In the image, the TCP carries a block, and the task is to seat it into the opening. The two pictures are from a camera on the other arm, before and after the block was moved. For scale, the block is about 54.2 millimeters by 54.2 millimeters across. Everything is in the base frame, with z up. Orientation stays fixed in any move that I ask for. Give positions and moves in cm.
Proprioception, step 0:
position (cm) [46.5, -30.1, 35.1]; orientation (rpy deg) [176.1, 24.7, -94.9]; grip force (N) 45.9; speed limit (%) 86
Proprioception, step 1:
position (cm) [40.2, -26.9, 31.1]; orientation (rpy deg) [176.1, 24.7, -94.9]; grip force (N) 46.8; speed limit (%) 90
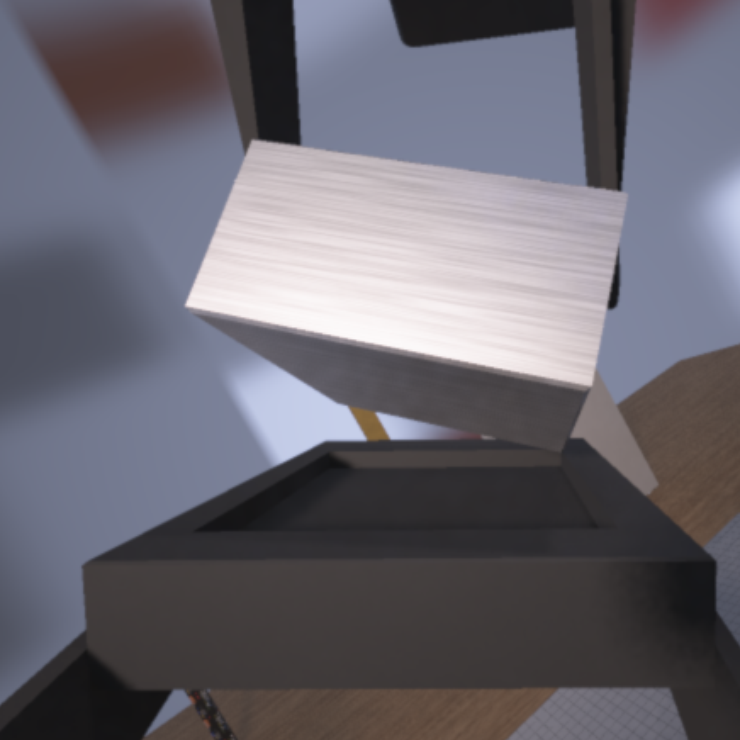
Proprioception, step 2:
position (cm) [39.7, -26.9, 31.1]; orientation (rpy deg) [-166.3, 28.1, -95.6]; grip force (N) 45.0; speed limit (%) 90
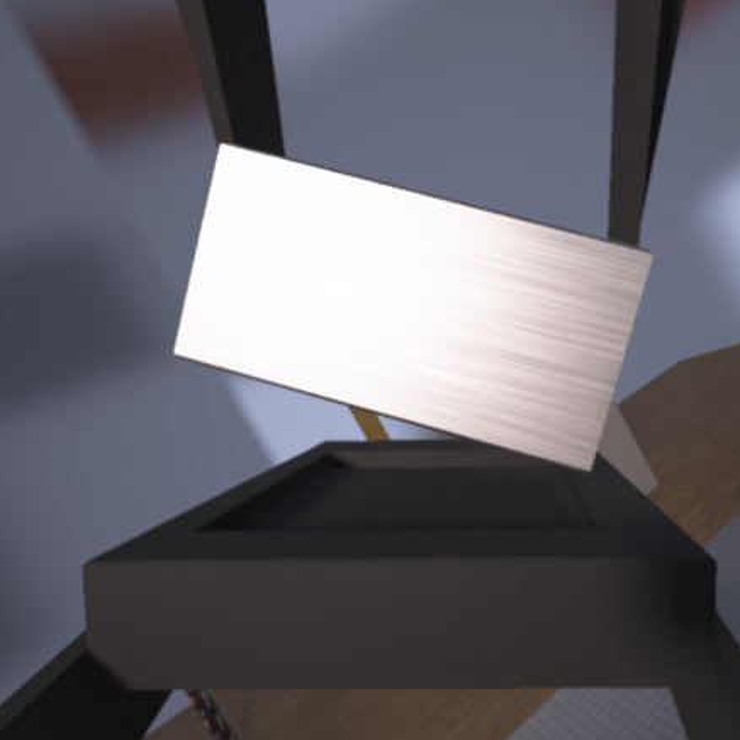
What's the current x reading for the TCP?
39.7 cm

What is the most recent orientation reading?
[-166.3, 28.1, -95.6]
